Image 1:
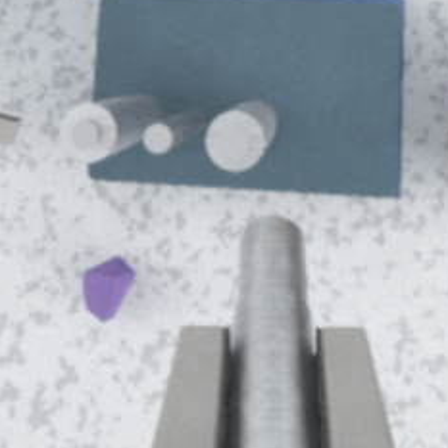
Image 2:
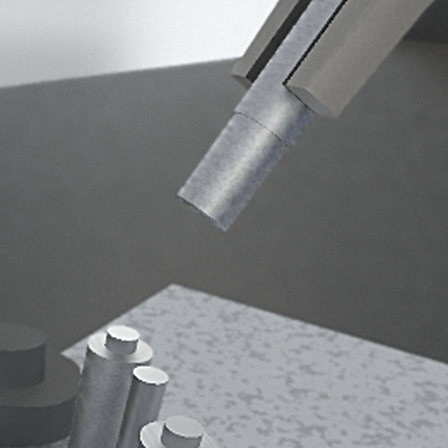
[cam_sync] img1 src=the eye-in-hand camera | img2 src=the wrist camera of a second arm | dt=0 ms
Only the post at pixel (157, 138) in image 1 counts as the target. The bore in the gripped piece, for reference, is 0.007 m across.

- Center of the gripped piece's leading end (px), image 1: (272, 241)
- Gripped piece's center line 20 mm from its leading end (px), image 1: (272, 322)
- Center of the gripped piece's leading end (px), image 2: (201, 213)
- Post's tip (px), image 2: (150, 374)
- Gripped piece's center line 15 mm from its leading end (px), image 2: (246, 151)
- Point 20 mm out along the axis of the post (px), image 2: (175, 275)
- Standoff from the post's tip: 22.8 mm
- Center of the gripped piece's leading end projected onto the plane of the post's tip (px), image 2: (175, 313)
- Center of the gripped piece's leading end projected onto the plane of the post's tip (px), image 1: (279, 216)

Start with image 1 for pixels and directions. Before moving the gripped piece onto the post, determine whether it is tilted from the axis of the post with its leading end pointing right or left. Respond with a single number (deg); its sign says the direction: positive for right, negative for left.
-4

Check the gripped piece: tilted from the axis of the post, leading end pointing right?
No

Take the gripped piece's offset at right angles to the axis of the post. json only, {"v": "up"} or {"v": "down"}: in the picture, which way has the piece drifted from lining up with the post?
{"v": "down"}

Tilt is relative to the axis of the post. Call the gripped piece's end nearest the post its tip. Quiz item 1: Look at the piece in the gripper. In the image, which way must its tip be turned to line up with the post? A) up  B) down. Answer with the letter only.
B

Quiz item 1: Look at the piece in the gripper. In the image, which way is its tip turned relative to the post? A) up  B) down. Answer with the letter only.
A

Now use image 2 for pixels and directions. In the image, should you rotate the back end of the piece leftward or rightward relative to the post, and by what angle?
Leftward, 23°

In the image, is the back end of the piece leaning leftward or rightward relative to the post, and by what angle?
Rightward, 23°

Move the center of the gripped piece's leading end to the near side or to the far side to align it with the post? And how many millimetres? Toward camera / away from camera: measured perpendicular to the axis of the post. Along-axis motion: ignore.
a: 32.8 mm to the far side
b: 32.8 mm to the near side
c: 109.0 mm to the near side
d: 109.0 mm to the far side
b
